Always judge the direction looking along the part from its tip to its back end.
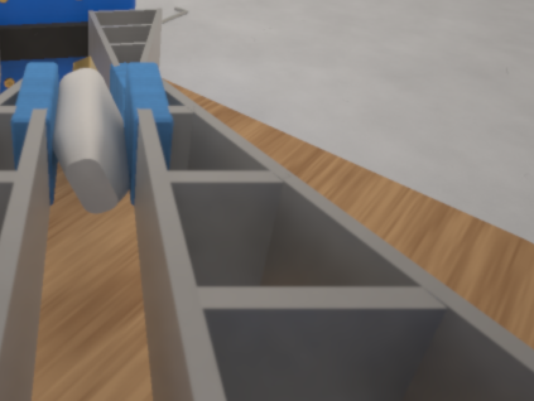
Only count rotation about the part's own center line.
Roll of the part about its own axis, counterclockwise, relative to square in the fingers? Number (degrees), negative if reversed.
-24
